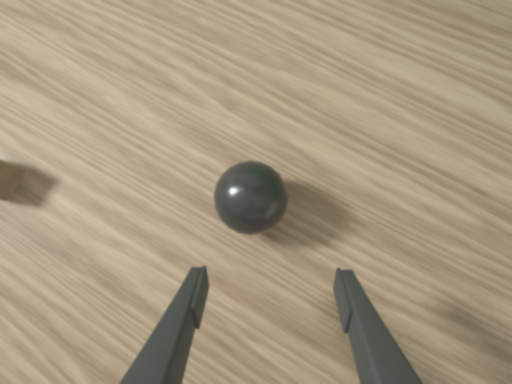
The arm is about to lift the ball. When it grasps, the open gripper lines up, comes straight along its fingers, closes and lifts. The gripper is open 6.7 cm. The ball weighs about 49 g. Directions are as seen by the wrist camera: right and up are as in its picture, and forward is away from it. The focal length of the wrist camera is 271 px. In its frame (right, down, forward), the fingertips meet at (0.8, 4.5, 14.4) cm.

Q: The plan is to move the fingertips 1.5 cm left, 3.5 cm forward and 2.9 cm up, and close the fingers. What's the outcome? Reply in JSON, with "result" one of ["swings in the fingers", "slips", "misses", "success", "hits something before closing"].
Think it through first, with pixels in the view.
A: Open fingertips: (195, 216) and (296, 217)
Their height above the table: 4.1 cm
Way in: clear.
The fingers overlap it by 0.5 cm from their tips.
They meet a corner or a slope.
That's too steep for friction to hold.
Answer: {"result": "slips"}

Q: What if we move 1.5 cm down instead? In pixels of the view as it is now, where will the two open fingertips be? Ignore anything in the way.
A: (208, 303) and (334, 306)

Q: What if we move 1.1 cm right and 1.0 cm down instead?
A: (228, 293) and (355, 296)

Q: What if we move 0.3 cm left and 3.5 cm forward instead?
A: (212, 259) and (314, 261)

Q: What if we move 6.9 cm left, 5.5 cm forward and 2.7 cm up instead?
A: (128, 217) and (217, 217)

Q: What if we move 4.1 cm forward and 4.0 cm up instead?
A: (218, 199) and (316, 200)

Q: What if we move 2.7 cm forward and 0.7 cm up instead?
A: (215, 251) and (321, 253)

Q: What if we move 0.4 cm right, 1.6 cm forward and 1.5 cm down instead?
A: (220, 292) and (334, 295)

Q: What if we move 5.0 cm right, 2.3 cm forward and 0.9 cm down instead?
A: (294, 279) and (405, 281)
